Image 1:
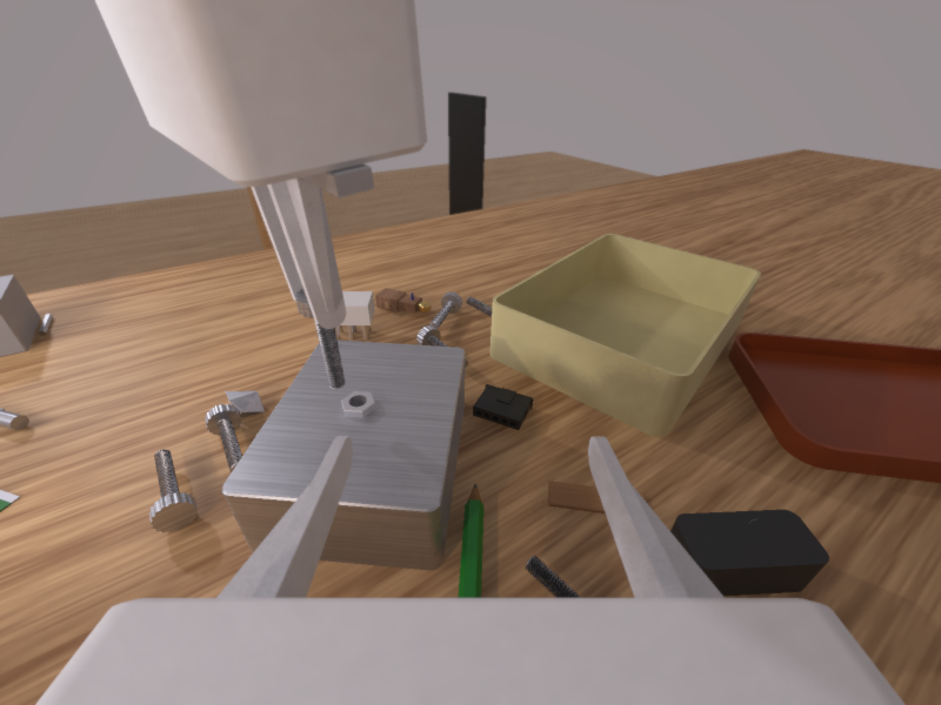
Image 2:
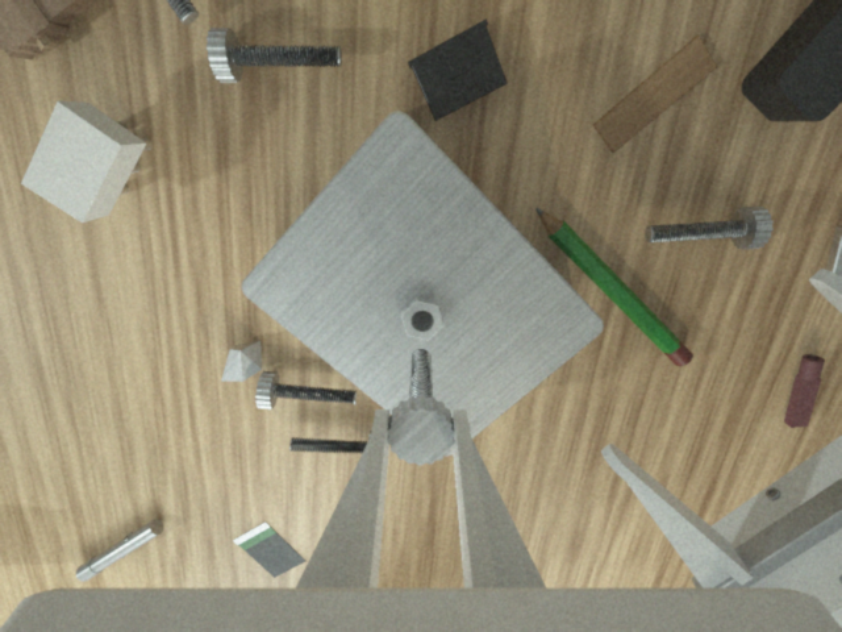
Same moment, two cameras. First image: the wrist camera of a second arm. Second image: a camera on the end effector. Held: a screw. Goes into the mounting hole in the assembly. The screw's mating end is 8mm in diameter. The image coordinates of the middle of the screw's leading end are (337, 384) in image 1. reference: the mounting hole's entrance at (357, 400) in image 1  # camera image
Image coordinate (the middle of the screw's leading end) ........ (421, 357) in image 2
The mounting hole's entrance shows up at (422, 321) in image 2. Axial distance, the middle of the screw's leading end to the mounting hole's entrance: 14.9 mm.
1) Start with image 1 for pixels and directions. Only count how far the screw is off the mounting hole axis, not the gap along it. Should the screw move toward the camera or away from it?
away
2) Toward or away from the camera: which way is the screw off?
Toward the camera
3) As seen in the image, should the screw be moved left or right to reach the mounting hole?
Right
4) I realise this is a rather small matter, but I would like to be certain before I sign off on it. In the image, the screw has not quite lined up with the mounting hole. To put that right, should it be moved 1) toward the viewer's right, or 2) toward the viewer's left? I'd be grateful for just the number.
1
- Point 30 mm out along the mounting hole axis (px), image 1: (349, 353)
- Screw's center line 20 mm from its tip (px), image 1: (330, 350)
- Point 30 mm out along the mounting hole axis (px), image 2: (422, 355)
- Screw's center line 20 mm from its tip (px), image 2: (421, 384)
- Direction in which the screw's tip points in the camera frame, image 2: [0.00, -0.37, 0.93]
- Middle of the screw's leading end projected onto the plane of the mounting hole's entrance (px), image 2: (421, 340)
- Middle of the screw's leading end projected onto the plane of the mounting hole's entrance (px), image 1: (342, 407)
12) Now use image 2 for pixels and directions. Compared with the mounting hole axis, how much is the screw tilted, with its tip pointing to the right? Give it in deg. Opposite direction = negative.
0
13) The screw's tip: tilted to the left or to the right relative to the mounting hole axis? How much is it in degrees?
0°
